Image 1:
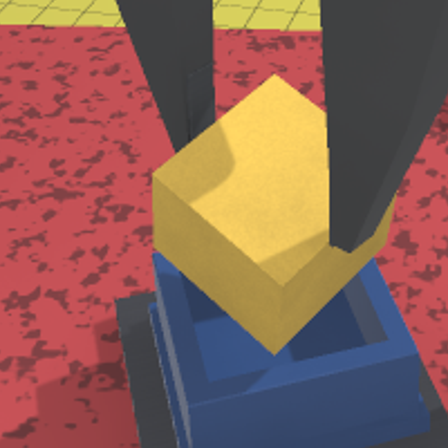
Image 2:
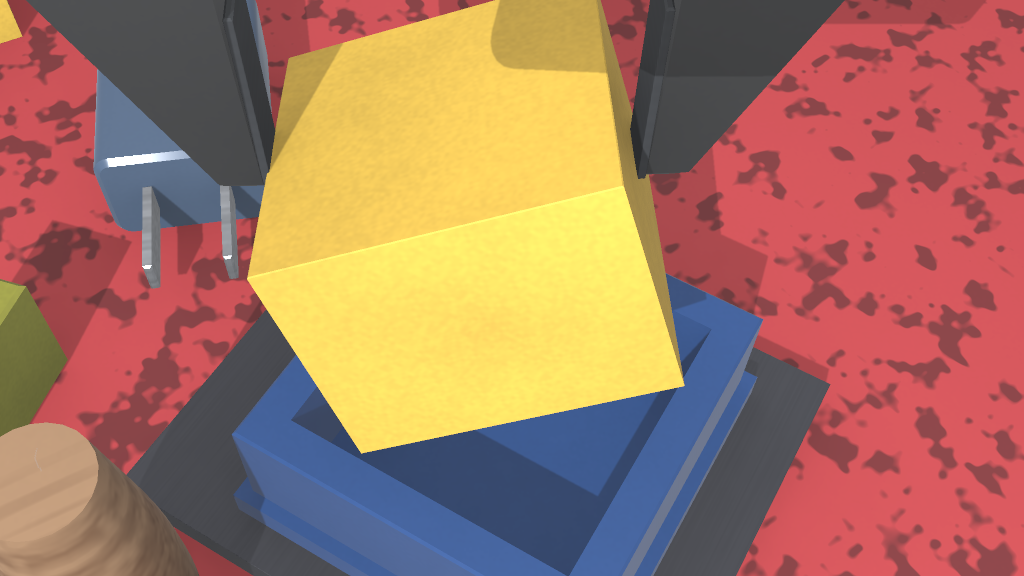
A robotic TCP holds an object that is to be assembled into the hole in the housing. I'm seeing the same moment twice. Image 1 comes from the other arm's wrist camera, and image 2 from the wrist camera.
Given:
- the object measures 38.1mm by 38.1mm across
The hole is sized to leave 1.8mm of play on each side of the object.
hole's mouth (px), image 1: [278, 299]
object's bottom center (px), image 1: [271, 245]
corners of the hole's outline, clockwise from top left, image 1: [177, 261], [337, 228], [388, 340], [208, 382]
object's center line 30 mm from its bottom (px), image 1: [278, 172]
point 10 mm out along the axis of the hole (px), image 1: [276, 266]
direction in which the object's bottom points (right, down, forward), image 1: [-0.10, 0.70, 0.70]
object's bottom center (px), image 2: [514, 300]
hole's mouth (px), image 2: [507, 373]
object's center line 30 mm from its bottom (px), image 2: [433, 114]
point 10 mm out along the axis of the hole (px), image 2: [509, 334]
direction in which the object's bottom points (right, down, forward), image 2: [0.29, 0.67, 0.68]
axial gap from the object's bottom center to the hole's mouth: 16.4 mm
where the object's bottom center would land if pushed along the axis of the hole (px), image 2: [511, 366]
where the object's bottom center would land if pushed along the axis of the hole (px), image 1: [273, 300]

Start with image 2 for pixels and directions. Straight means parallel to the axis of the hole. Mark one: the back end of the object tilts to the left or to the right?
left

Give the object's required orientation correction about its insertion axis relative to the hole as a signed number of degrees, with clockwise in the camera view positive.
33.2°

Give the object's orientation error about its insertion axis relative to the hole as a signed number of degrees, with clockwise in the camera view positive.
-33.2°

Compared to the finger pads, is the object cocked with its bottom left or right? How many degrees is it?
right, 17.2°

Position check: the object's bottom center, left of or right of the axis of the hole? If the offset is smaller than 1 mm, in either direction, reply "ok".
ok

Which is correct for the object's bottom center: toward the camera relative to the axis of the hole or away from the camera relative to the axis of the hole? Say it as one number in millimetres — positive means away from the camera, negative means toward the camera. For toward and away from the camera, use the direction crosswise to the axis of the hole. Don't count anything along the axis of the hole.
+1.0

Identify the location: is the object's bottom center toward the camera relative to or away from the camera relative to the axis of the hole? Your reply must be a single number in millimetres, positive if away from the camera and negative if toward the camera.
+1.0

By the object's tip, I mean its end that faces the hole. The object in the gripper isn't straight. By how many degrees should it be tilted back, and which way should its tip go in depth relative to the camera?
9.7°, tip away from the camera

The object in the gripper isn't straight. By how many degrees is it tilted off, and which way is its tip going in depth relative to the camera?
9.7°, tip toward the camera

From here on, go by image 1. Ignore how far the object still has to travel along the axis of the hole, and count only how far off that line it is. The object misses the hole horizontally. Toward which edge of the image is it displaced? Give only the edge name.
left

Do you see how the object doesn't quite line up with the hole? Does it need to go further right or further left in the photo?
It needs to go further right.
